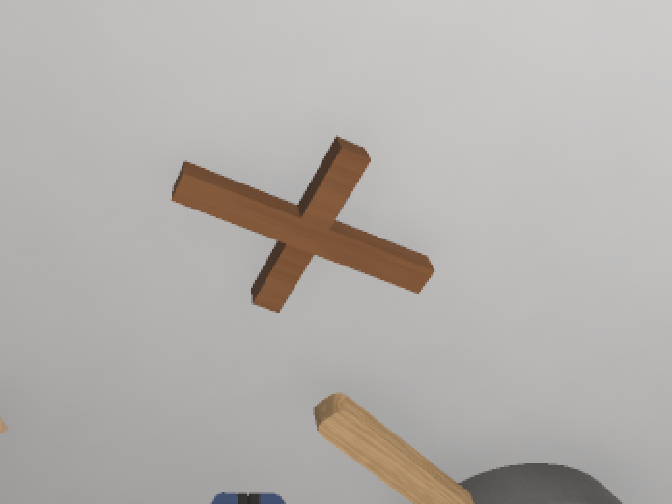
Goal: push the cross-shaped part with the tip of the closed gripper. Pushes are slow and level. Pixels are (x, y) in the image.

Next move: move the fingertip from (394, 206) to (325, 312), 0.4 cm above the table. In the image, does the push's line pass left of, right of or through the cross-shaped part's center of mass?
Right of it

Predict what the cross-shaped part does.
It slides, and turns clockwise by about 45° (seen from above).
